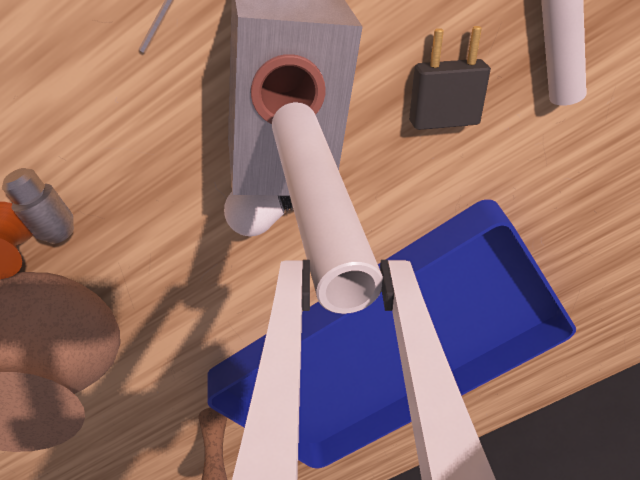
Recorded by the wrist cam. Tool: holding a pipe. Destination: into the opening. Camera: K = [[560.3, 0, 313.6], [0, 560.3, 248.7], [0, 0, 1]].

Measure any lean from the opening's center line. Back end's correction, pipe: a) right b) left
b
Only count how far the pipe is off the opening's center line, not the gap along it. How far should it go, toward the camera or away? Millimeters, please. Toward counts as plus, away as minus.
+8.2 mm
